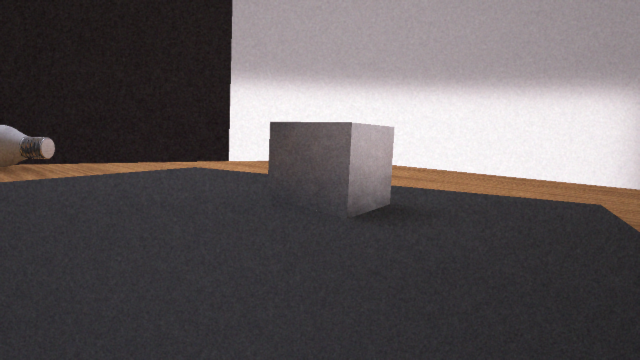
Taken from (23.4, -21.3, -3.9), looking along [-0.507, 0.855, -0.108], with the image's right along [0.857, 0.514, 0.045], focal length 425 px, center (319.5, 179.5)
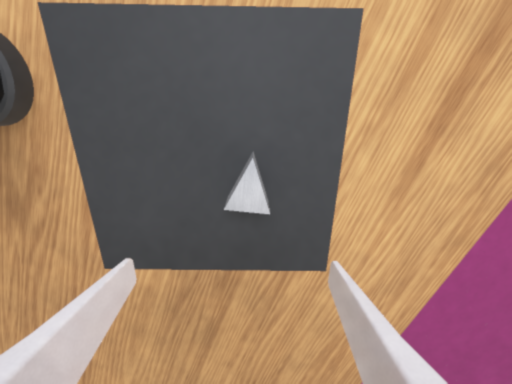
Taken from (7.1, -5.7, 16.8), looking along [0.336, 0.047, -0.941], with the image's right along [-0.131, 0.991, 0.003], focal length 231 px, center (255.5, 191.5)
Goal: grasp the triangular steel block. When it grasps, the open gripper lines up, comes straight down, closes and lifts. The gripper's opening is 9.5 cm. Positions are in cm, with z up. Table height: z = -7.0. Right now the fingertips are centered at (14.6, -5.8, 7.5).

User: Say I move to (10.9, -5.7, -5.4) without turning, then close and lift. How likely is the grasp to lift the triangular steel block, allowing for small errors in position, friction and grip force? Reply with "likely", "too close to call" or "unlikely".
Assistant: too close to call

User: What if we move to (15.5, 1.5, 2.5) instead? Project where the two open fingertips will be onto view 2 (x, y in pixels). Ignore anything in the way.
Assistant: (273, 246) and (405, 248)

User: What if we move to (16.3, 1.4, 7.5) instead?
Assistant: (276, 310) and (455, 312)
